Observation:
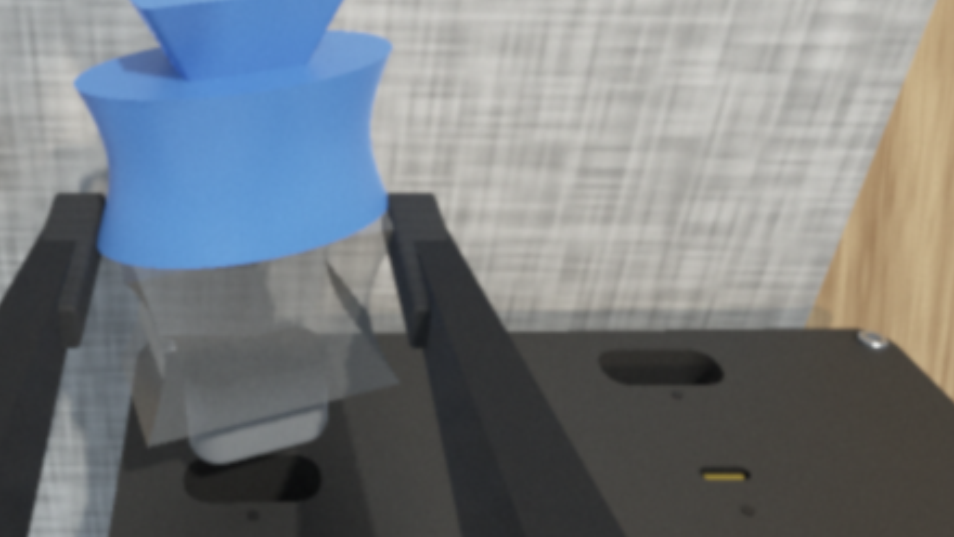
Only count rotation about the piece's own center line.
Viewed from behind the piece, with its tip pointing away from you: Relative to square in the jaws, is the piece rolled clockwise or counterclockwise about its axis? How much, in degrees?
17° counterclockwise

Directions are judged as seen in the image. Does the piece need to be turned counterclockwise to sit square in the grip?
no

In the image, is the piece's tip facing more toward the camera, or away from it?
away

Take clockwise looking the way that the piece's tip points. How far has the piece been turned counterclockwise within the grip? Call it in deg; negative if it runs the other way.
+17
